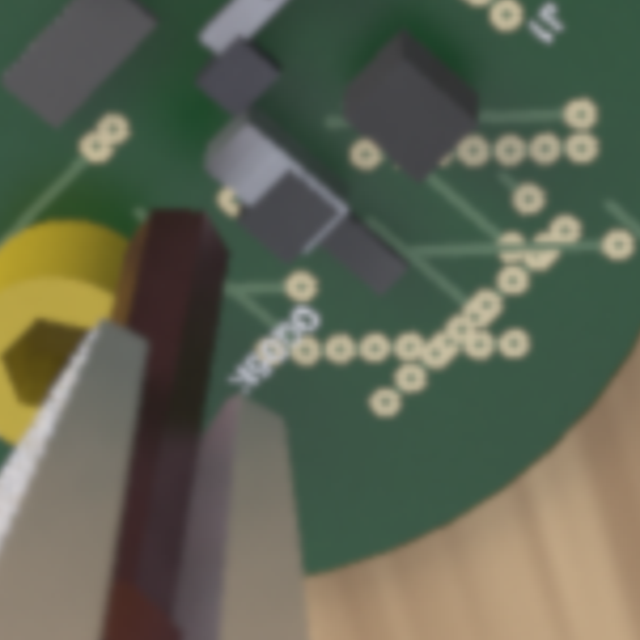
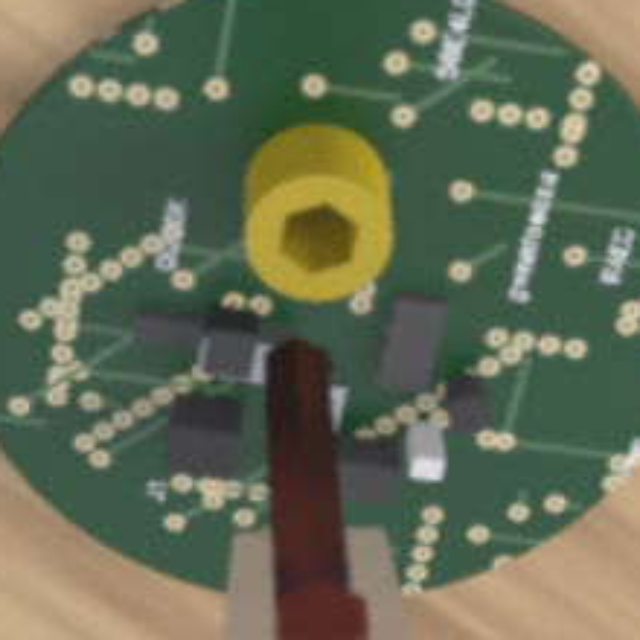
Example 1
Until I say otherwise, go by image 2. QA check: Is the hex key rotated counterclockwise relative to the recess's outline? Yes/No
Yes
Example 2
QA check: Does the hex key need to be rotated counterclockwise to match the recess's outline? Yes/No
No
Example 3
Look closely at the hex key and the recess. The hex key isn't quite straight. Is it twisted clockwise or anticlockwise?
anticlockwise
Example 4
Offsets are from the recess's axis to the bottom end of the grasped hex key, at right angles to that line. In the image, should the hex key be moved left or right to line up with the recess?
Right
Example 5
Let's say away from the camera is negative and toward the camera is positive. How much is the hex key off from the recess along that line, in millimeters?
-12 mm
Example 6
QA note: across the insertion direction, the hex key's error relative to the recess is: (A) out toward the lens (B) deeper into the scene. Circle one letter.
B
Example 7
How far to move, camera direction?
12 mm toward the camera.
